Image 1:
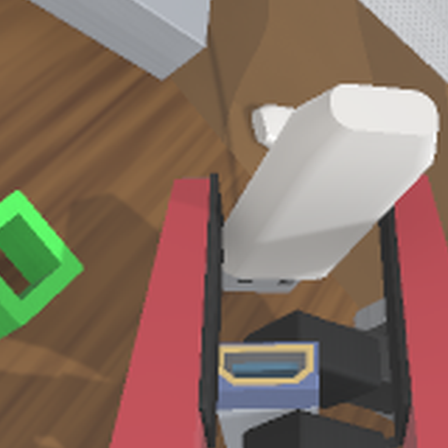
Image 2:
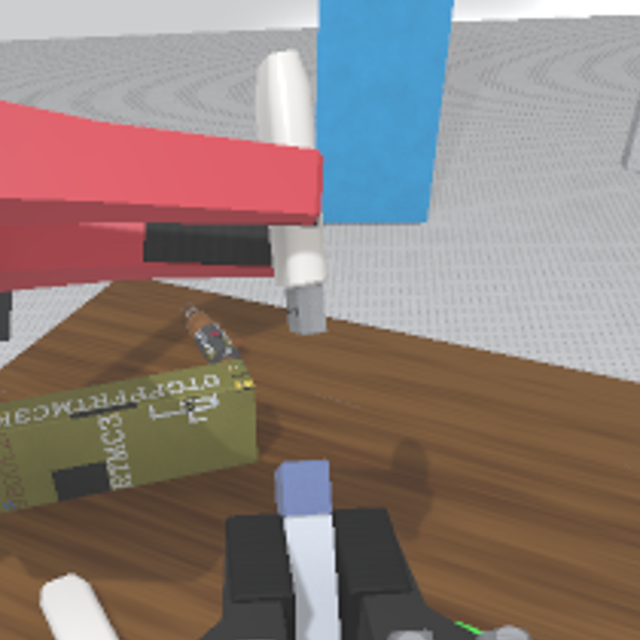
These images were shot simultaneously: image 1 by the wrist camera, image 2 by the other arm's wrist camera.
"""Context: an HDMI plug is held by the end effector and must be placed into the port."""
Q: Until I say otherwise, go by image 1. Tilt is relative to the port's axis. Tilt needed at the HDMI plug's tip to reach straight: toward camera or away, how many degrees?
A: Toward, 7°
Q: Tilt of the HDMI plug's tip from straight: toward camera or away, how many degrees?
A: Away, 7°
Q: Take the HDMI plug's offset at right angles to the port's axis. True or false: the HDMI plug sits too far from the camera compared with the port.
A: True
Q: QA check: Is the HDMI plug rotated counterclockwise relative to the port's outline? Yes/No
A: Yes
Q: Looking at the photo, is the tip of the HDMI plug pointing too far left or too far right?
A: It's pointing too far left.
